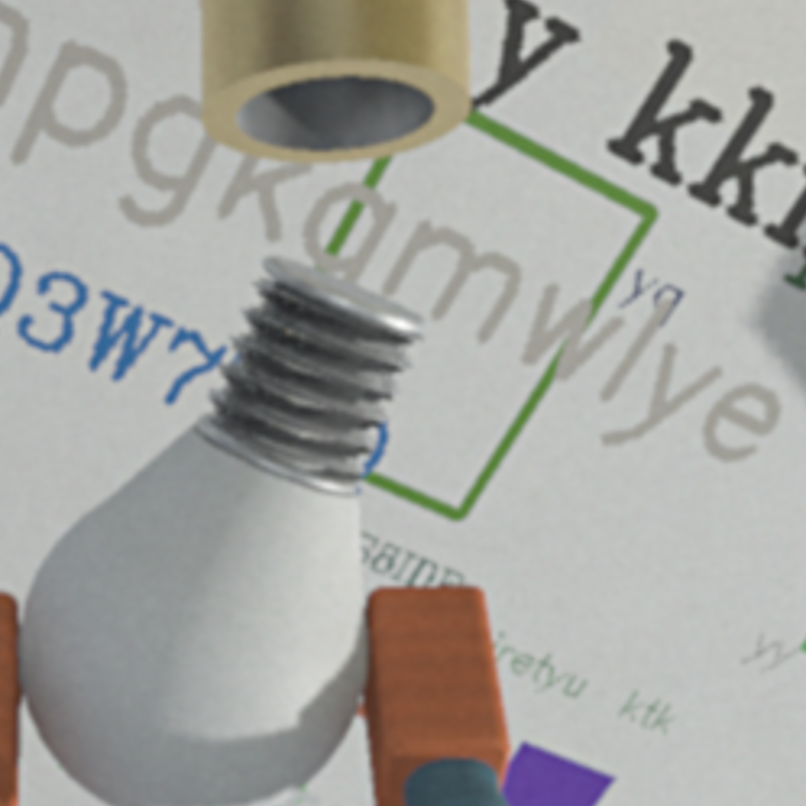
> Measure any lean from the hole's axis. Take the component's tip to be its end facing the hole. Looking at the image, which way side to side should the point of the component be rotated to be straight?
Left

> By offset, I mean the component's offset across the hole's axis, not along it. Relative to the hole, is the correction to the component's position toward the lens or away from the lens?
Away from the lens

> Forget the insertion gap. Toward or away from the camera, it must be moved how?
Away from the camera

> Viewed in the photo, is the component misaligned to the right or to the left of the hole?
Right

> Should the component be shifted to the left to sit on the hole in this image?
Yes

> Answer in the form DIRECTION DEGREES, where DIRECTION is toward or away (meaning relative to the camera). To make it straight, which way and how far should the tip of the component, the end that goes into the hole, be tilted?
away 21
